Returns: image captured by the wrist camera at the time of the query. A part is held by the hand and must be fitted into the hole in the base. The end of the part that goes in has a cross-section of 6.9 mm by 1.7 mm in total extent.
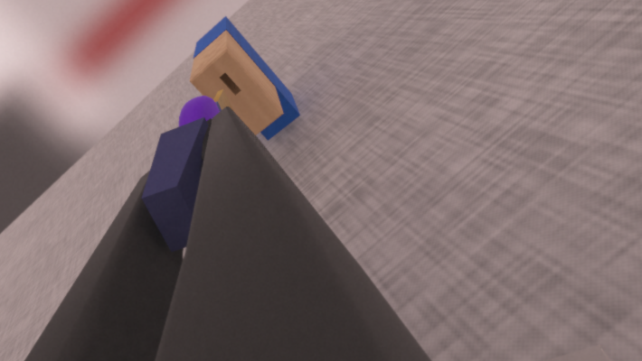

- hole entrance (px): [230, 84]
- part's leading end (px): [226, 101]
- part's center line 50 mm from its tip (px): [188, 186]
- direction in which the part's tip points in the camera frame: [0.14, -0.43, 0.89]
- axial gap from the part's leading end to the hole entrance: 24.6 mm
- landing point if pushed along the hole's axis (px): [225, 76]
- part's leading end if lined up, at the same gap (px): [231, 109]

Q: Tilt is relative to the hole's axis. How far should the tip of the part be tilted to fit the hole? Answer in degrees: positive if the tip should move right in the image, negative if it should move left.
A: -8°

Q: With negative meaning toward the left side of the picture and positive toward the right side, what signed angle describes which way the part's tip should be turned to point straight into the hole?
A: -8°

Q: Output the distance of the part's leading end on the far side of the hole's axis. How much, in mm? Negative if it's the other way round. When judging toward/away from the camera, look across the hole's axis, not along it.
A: -2.4

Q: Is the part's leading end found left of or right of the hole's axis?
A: left

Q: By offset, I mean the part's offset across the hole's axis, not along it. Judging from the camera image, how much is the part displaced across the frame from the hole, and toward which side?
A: 1.4 mm toward the left

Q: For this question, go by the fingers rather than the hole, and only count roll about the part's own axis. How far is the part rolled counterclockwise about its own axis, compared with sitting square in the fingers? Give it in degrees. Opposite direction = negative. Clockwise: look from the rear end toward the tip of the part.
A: -17

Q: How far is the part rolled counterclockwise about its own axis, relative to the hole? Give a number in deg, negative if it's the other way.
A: -17

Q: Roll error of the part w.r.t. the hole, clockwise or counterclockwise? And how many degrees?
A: clockwise, 17 degrees
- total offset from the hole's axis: 2.8 mm
